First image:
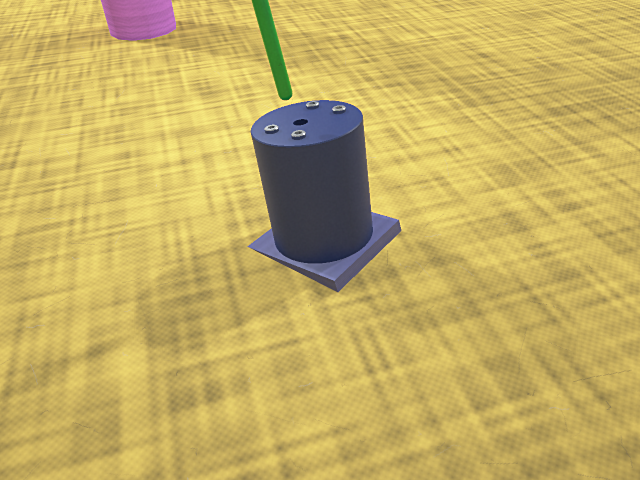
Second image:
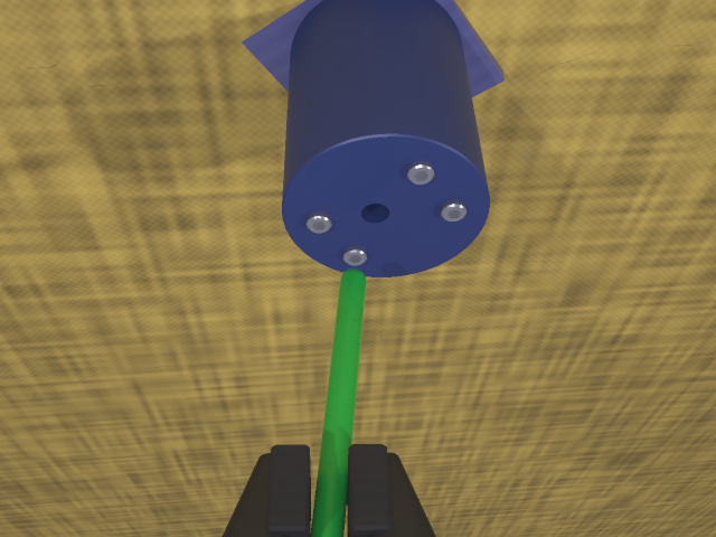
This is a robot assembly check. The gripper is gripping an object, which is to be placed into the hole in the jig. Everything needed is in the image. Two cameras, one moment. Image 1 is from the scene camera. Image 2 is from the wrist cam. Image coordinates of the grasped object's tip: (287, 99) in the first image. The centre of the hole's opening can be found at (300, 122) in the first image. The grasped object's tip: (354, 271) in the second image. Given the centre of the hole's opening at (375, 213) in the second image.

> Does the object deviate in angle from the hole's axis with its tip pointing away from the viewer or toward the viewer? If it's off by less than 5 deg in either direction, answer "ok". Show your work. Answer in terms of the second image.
Tip at (354, 271)
50 mm back along its center line: (329, 513)
If it were straight, that would be at (360, 514)
The difference has a component of 0.0 px toward the viewer
At about 2.37 px/mm, that's 0.0 / 2.37 = 0.0 mm
Its back end leans asin(0.0 / 50) = 0° that way
=> ok
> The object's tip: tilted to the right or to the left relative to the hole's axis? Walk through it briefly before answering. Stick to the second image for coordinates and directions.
Tip at (354, 271)
50 mm back along its center line: (329, 513)
If it were straight, that would be at (360, 514)
The difference has a component of 30.8 px to the left
At about 6.21 px/mm, that's 30.8 / 6.21 = 5.0 mm
Its back end leans asin(5.0 / 50) = 6° that way, so its tip points to the right
=> Right
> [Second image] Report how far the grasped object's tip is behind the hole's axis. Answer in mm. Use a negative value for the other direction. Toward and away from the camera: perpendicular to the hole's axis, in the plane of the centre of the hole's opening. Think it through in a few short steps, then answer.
The second image: tip at (354, 271), hole at (375, 213)
The first image: tip at (287, 99), hole at (300, 122)
Let g be the gap along the axis, d the offset away from the second image's camera, and s the offset to the right in the second image
s ≈ -4.7 mm
In the second image it looks 11.5 mm out along the axis: 0.73 g + 0.68 d + 0.01 s = 11.5
In the first image it looks 8.5 mm out along the axis: 0.93 g - 0.36 d + 0.09 s = 8.5
Solving: g = 11.4 mm, d = 4.7 mm
=> 4.7
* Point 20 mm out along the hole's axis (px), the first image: (292, 69)
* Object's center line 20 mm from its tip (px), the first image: (271, 44)
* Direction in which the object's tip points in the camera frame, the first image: [0.22, 0.78, 0.58]
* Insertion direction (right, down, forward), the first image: [0.13, 0.81, 0.57]
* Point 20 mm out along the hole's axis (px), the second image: (379, 290)
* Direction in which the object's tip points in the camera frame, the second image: [0.08, -0.78, 0.62]
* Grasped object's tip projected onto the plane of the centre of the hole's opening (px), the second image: (353, 229)
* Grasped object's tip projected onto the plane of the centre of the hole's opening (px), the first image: (292, 129)
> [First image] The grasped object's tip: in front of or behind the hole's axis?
In front
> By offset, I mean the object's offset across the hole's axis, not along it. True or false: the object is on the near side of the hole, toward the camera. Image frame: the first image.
True
